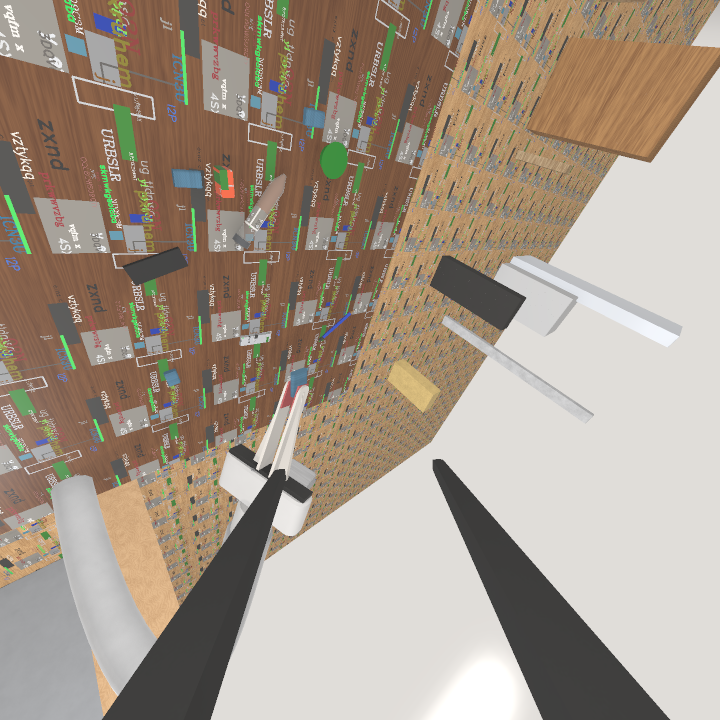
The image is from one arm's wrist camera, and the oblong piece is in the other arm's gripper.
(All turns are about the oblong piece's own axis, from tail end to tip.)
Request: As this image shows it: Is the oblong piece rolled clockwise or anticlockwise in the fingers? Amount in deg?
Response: clockwise, 19.0°
